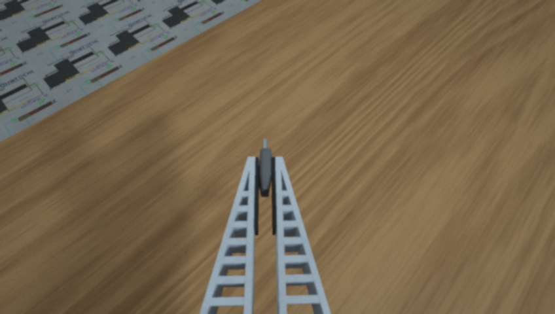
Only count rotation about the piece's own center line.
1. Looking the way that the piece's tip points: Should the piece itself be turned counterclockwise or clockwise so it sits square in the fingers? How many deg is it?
2.7 deg counterclockwise
